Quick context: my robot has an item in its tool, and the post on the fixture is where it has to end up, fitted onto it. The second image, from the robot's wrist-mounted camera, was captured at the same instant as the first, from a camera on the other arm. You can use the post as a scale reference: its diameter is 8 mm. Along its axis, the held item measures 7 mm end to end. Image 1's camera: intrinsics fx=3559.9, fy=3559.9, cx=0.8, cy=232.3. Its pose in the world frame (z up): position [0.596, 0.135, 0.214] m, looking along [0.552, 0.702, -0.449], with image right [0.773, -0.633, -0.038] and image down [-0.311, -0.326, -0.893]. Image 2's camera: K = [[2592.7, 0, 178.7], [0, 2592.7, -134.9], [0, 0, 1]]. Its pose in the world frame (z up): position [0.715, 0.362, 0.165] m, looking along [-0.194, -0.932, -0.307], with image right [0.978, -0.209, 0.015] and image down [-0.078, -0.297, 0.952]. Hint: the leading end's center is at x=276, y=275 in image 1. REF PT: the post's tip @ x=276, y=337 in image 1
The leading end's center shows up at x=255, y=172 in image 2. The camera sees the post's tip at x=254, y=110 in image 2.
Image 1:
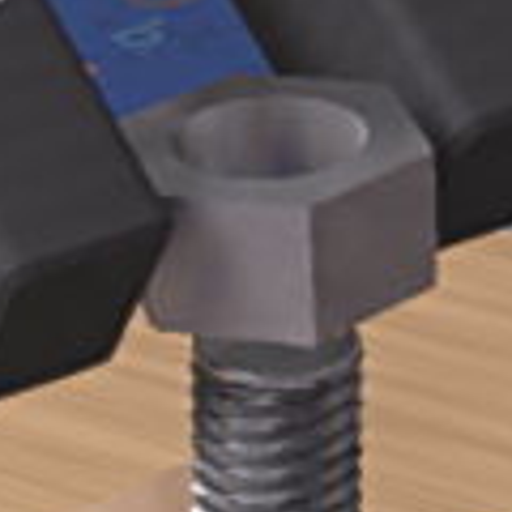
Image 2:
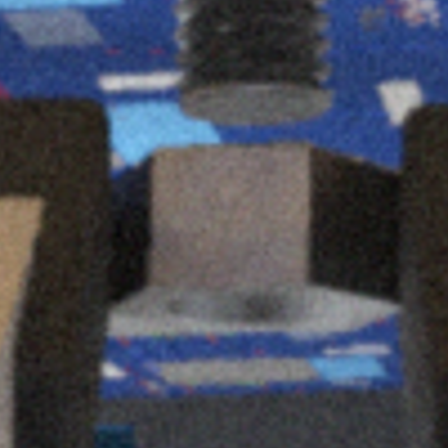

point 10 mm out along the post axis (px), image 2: x=258, y=312
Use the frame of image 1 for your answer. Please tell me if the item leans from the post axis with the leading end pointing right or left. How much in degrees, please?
2.7 degrees right
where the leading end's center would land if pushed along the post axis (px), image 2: x=254, y=110
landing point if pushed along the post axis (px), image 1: x=276, y=337
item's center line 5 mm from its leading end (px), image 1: x=270, y=174
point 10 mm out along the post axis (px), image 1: x=275, y=135
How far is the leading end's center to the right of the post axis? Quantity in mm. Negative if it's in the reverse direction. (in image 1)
0
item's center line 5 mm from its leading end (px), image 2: x=254, y=273
